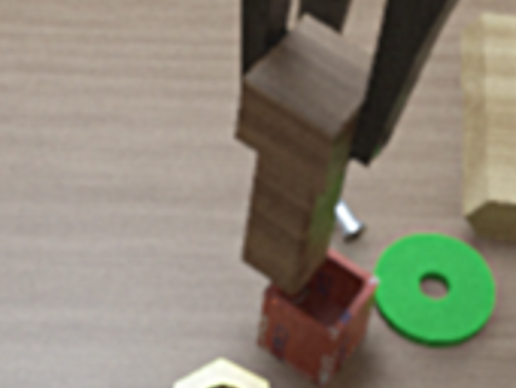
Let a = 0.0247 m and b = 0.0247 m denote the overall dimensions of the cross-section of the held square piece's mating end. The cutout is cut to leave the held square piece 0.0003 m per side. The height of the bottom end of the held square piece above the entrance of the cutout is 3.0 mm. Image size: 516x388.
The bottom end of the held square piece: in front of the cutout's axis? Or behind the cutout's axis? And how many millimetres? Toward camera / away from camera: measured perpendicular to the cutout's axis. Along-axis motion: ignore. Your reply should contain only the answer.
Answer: 8.1 mm behind

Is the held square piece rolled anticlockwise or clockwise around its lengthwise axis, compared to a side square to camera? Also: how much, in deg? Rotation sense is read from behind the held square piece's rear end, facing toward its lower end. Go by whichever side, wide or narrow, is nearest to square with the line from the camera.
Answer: 26 deg clockwise
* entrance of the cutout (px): (321, 286)
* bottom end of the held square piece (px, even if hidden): (284, 254)
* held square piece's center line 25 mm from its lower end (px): (291, 216)
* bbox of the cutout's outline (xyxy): [271, 243, 370, 331]
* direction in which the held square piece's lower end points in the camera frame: [-0.08, 0.67, 0.74]
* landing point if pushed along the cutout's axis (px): (284, 259)
